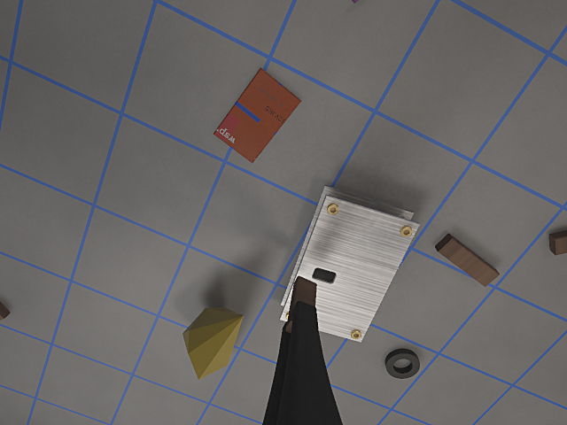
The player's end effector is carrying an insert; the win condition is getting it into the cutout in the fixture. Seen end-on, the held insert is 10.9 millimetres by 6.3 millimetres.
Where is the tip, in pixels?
[305, 284]

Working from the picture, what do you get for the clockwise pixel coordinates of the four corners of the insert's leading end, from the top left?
[298, 275], [317, 283], [312, 293], [293, 284]

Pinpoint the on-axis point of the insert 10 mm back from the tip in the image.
[303, 295]

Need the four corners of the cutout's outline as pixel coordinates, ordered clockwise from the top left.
[315, 267], [336, 273], [332, 284], [311, 278]

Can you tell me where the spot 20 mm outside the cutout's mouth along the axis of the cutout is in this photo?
[325, 298]

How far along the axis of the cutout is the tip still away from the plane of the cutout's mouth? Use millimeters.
13 mm

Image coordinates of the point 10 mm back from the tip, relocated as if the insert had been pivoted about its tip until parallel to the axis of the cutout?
[305, 296]

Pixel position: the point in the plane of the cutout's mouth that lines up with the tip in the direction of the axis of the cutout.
[305, 270]

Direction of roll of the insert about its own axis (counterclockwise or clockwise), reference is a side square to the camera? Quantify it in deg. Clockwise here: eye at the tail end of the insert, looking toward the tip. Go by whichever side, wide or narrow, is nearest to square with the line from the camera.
19° clockwise

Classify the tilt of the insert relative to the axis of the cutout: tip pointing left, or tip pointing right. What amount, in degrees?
3° right

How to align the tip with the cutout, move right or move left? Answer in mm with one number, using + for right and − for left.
10

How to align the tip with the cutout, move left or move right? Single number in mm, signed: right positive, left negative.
10

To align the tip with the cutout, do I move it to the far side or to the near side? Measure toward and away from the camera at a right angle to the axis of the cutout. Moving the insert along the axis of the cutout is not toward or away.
Far side

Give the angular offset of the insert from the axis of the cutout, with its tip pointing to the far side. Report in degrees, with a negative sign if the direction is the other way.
3
